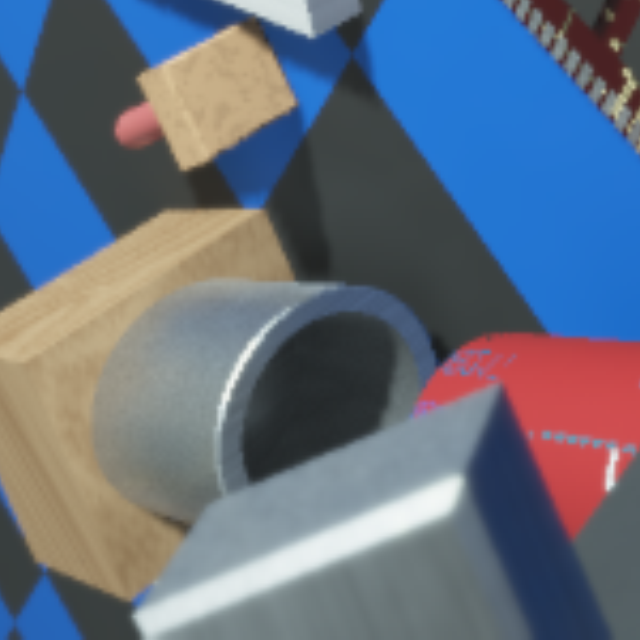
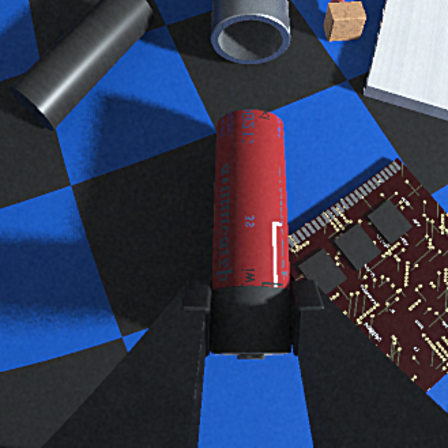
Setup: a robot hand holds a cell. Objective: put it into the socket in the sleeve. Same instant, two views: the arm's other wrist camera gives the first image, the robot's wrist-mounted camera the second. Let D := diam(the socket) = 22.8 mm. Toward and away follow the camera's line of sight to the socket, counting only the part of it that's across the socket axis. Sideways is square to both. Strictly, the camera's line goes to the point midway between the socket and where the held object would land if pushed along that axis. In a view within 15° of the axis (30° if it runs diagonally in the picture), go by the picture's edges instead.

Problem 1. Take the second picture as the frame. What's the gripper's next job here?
It's lined up and straight, so push it straight in.
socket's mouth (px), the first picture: (335, 415)
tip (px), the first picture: (491, 442)
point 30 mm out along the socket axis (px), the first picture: (467, 438)
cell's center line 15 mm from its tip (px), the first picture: (574, 456)
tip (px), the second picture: (249, 125)
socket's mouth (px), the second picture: (250, 41)
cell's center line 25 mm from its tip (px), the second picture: (250, 199)
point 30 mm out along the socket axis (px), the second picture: (251, 114)
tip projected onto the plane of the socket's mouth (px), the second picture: (249, 41)
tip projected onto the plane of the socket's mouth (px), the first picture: (338, 416)
